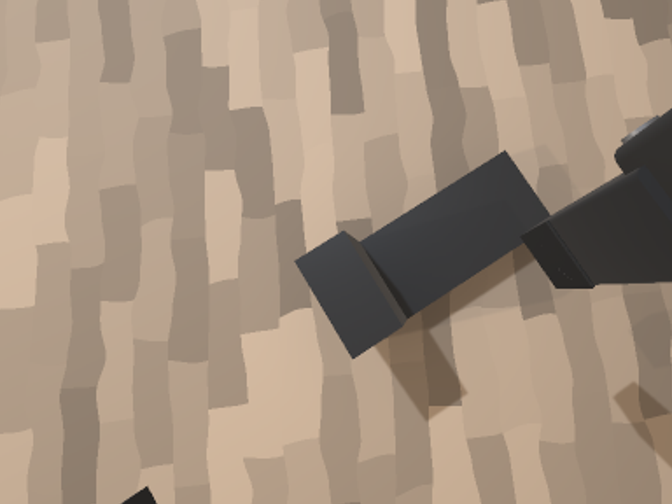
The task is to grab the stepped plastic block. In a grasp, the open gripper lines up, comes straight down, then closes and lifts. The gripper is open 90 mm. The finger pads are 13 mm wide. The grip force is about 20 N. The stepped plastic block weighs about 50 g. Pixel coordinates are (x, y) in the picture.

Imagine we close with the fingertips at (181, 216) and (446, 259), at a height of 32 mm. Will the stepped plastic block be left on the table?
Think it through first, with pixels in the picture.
Way in: clear.
The fingers overlap it by 18 mm from their tips.
They only catch its edge, so the first finger pushes it aside.
Answer: Yes.
